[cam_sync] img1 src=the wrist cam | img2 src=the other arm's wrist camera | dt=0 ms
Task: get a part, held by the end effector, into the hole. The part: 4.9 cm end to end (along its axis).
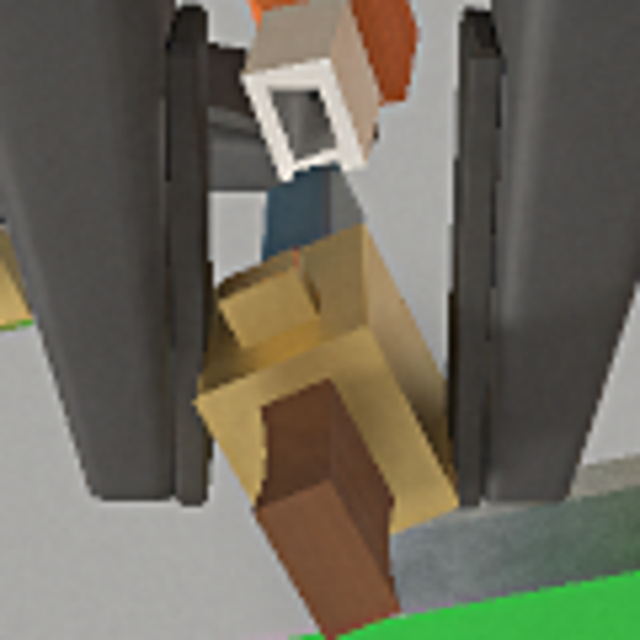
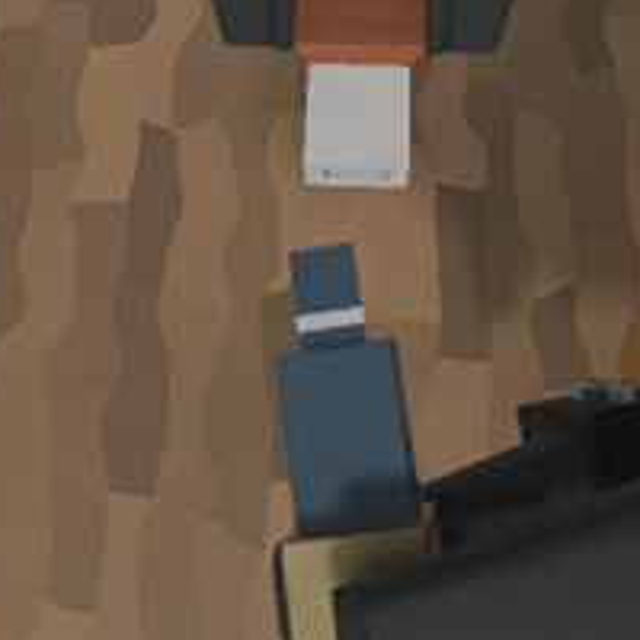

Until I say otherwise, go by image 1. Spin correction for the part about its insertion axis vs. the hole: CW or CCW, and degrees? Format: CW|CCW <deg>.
CW 8.8

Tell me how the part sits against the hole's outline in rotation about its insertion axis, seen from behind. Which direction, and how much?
Counterclockwise, 8.8 degrees

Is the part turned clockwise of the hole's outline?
No.

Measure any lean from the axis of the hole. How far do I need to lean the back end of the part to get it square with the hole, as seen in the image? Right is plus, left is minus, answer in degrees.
-4.5°

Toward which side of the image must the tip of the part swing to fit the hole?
Right

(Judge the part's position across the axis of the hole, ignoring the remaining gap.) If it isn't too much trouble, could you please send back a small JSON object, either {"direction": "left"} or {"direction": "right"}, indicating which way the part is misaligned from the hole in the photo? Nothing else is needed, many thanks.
{"direction": "right"}

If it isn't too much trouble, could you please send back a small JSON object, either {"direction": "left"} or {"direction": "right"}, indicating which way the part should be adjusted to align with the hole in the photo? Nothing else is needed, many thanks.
{"direction": "left"}

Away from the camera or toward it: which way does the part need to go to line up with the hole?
toward

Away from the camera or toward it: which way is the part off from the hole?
away

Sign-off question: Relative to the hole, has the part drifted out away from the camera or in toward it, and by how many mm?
Out away from the camera, 1.5 mm

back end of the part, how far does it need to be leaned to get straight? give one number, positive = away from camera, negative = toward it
+14.1°

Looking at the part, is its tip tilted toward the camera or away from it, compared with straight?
away
